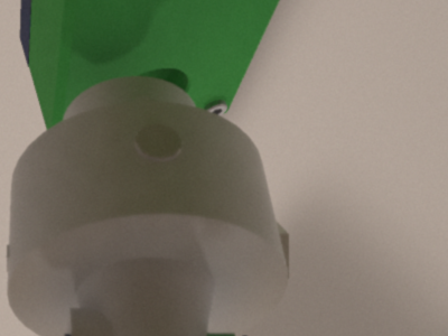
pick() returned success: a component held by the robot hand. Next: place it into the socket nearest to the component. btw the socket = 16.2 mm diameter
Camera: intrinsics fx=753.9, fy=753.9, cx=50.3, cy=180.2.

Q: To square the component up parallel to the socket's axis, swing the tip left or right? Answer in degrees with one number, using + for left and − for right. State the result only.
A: 10

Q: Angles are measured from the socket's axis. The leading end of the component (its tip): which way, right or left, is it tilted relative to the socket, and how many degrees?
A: Right, 10°

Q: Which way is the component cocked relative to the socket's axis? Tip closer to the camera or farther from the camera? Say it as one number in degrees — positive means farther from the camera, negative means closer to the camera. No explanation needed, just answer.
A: 14

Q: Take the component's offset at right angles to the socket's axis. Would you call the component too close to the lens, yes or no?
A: Yes
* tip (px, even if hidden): (127, 99)
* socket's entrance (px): (150, 94)
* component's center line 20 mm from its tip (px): (135, 182)
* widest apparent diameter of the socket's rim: 80 px
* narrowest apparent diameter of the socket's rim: 40 px
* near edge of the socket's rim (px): (144, 74)
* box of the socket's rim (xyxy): [113, 69, 188, 116]
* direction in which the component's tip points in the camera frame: [0.00, -0.78, 0.62]
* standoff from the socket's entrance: 6.1 mm
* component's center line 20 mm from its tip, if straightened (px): (159, 191)
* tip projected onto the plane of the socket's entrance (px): (118, 74)
